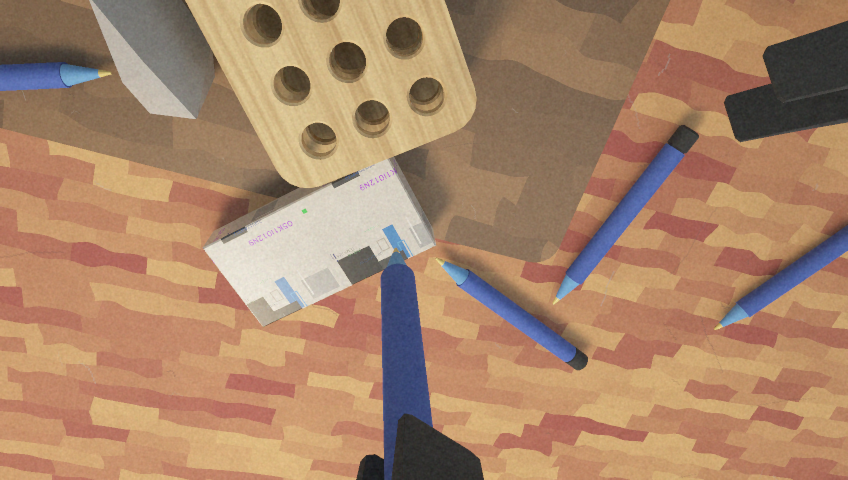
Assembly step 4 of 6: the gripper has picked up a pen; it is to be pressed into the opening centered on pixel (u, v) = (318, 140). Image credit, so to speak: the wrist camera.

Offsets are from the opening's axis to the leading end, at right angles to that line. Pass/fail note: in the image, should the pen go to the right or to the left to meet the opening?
To the left
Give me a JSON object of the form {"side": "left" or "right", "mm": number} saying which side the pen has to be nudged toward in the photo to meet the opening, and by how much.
{"side": "left", "mm": 28.8}
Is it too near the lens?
No
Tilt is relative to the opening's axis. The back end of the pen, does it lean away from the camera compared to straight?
Yes
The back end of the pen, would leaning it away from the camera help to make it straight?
No
